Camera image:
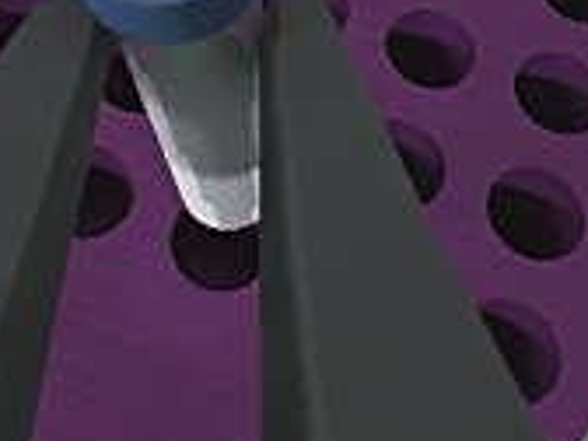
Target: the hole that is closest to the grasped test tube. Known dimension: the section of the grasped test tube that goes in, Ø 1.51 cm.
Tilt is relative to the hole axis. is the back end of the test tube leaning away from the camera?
no
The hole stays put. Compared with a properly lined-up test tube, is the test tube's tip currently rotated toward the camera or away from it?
The tip is rotated 4° away from the camera.
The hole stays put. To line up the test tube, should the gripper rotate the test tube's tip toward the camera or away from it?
Rotate the tip 4° toward the camera.
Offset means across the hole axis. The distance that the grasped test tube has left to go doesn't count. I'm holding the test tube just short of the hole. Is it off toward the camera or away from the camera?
It's off away from the camera.
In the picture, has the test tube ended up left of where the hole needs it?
Yes
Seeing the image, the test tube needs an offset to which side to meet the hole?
The right
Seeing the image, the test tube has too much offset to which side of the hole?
The left
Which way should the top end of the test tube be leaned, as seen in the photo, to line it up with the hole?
Right
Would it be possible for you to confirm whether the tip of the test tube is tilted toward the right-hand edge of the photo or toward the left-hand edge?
It is tilted toward the right-hand edge.
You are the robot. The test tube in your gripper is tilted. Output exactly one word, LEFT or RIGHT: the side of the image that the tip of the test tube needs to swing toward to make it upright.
LEFT
